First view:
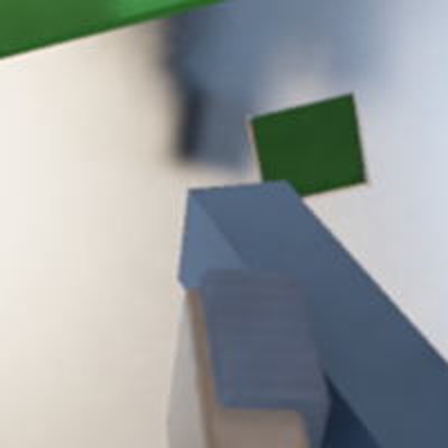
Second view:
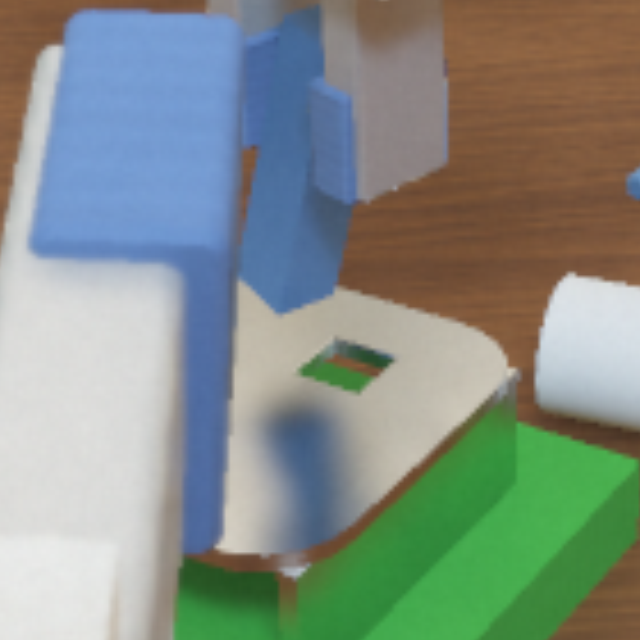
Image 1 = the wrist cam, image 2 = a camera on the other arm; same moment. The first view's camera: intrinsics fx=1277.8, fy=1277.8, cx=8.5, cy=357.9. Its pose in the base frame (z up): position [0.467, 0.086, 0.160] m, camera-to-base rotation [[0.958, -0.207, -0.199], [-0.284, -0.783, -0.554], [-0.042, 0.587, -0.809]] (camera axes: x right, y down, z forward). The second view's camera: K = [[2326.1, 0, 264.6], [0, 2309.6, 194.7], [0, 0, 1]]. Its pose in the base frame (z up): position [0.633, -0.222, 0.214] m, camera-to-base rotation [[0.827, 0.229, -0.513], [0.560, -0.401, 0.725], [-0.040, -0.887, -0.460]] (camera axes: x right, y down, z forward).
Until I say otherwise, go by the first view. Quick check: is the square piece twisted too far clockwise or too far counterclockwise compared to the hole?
clockwise
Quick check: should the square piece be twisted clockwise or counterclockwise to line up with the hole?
counterclockwise
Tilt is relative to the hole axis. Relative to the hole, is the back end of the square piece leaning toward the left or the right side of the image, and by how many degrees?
Toward the right side, 15 degrees
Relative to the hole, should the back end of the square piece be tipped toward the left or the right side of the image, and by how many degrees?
Toward the left side, 15 degrees
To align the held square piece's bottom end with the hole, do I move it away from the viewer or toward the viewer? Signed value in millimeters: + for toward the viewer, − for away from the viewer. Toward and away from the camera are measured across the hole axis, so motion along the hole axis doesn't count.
0
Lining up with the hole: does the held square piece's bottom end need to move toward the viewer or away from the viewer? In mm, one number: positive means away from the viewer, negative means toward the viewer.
0
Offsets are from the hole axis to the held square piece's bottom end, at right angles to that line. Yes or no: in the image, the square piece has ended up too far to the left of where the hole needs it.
Yes
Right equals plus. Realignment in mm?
10 mm
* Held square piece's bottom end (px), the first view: [230, 230]
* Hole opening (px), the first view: [309, 153]
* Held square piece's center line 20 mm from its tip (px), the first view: [312, 337]
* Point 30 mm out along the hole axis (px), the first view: [361, 310]
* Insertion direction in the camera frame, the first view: [0.04, -0.59, 0.81]
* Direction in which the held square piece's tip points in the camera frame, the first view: [-0.22, -0.55, 0.80]
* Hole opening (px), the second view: [345, 364]
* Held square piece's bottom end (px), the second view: [284, 284]
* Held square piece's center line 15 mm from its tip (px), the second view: [301, 204]
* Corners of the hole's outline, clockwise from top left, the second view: [293, 371], [333, 338], [396, 357], [357, 392]
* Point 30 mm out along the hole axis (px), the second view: [340, 181]
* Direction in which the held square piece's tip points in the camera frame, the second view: [-0.15, 0.78, 0.61]
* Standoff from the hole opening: 11 mm
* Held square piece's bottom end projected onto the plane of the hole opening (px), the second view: [287, 349]
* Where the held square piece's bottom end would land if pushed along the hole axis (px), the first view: [220, 179]
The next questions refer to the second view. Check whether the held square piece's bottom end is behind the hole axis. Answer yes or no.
Yes
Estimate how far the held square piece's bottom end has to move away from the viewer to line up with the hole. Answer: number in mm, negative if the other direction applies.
-5
